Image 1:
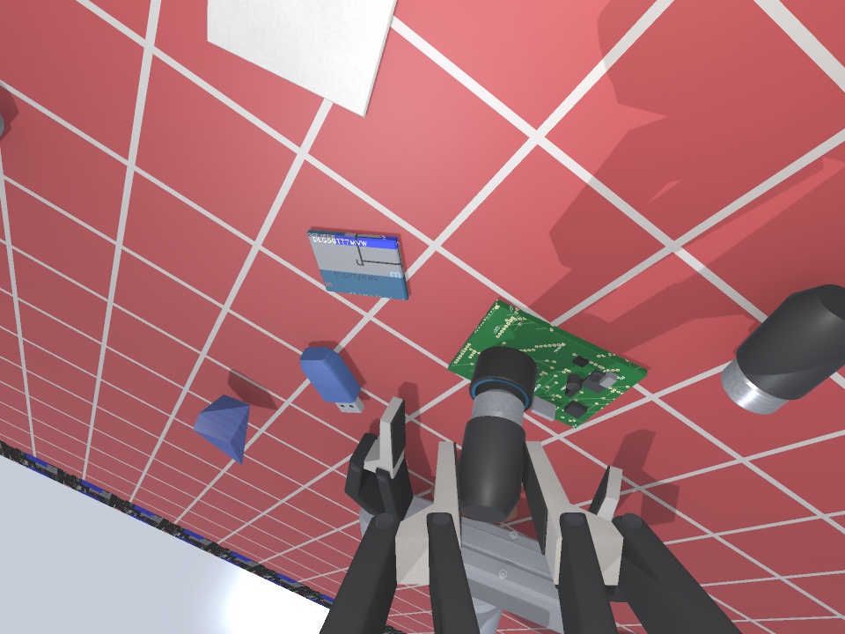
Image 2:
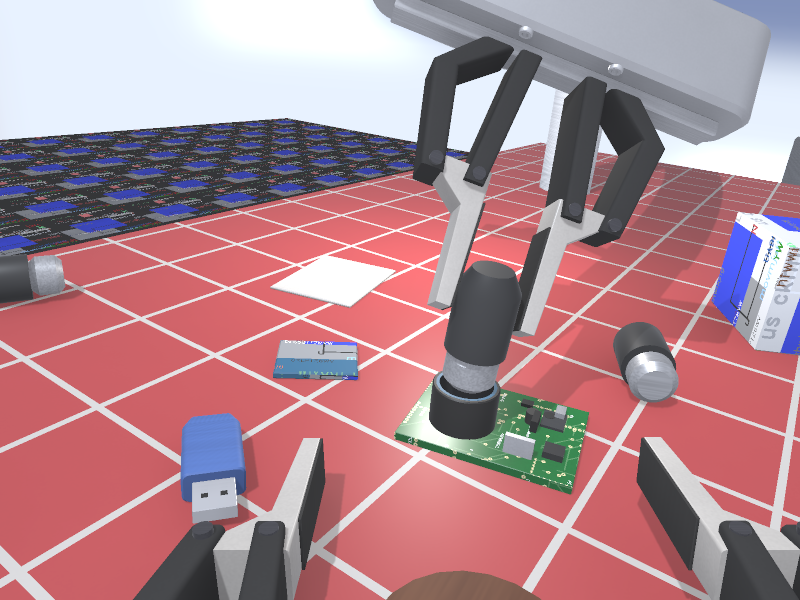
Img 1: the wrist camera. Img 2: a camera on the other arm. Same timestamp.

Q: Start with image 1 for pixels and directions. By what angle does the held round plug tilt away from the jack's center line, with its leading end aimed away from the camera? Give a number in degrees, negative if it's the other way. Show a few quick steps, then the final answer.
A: Leading end at (499, 398)
30 mm back along its center line: (489, 473)
If it were straight, that would be at (483, 470)
The difference has a component of 1.6 px away from the camera
At about 1.35 px/mm, that's 1.6 / 1.35 = 1.2 mm
Its rear end leans asin(1.2 / 30) = 2° that way, so its leading end points towards the camera
Answer: -2
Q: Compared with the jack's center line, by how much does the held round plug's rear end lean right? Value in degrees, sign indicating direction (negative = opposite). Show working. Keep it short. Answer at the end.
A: Leading end at (499, 398)
30 mm back along its center line: (489, 473)
If it were straight, that would be at (483, 470)
The difference has a component of 6.8 px right
At about 2.97 px/mm, that's 6.8 / 2.97 = 2.3 mm
Its rear end leans asin(2.3 / 30) = 4° that way, so its leading end points left
Answer: 4
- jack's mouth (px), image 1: (499, 397)
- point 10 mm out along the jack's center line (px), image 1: (494, 419)
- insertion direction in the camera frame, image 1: [0.28, -0.71, 0.65]
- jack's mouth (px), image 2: (466, 384)
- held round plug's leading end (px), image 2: (467, 382)
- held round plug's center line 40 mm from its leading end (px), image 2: (491, 281)
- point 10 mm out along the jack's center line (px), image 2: (470, 359)
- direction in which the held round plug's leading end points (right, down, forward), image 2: [-0.15, 0.89, 0.42]
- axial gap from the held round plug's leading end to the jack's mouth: 0.7 mm
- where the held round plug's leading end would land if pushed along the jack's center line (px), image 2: (466, 384)
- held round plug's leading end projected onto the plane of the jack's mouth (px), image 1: (500, 397)
